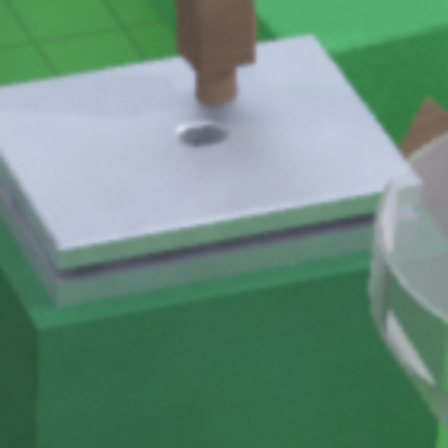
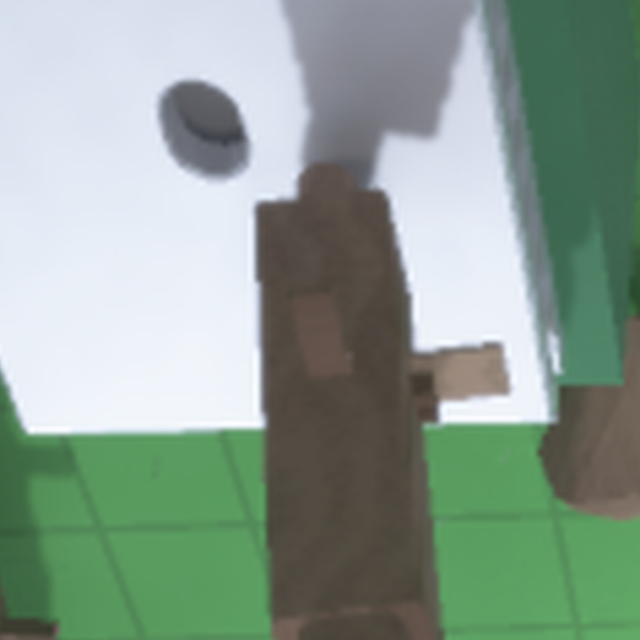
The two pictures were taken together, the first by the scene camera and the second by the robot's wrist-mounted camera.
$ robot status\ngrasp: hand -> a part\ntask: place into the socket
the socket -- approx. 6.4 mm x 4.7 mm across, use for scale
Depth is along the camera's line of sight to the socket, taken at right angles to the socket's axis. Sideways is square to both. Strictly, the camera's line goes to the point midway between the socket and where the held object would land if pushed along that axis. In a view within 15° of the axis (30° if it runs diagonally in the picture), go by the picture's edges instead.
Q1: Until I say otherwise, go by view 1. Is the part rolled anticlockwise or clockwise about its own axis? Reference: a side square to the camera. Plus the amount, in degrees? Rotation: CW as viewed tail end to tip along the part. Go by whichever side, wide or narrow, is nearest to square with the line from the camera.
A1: Can't tell exactly from this view: probably between 12° anticlockwise and 43° anticlockwise. I'd look again from closer, or from another side.
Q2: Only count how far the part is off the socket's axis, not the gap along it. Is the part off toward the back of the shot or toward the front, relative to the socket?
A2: Toward the back
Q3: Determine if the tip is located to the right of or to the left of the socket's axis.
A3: Right
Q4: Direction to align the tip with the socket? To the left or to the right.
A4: Left
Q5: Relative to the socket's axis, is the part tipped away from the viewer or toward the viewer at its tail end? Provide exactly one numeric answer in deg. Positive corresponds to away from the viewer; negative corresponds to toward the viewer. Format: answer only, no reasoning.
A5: 8
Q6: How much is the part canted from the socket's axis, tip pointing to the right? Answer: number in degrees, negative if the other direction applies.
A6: 4
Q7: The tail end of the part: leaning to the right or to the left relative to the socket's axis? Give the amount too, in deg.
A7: 4° left
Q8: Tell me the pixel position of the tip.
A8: (216,97)
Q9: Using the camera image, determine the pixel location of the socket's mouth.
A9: (201,134)
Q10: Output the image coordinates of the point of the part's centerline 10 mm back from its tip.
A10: (215,26)
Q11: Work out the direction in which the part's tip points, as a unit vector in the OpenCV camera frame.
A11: [0.00, 0.82, 0.57]
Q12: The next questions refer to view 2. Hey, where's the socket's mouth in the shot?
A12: (204,131)
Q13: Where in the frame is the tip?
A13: (330,199)
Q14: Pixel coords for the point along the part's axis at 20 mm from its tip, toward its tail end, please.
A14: (344,399)
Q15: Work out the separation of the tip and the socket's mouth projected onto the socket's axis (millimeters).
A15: 0.4
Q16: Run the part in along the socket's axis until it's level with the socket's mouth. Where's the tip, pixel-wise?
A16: (330,195)
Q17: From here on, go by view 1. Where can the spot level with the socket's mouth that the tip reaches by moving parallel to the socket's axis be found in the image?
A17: (216,100)
